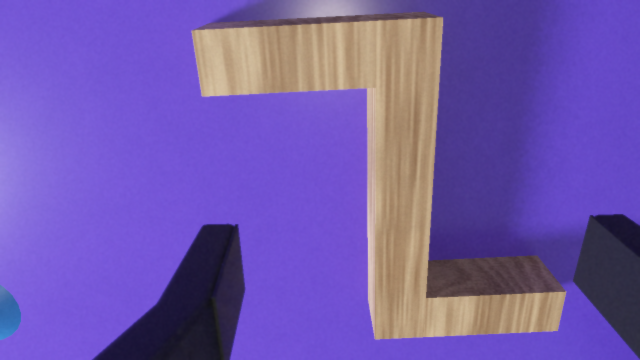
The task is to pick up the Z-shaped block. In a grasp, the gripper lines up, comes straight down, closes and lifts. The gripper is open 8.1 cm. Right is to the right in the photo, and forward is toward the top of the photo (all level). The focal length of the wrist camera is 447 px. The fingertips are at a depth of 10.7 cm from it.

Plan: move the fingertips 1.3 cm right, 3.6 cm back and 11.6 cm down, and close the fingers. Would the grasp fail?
No.
